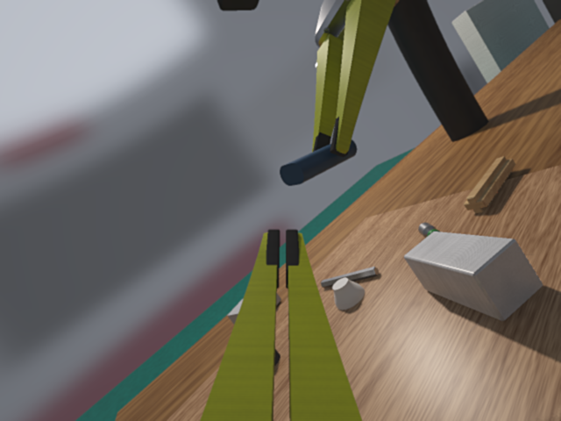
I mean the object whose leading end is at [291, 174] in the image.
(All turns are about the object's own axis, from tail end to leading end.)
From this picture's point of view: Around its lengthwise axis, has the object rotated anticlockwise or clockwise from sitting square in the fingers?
clockwise
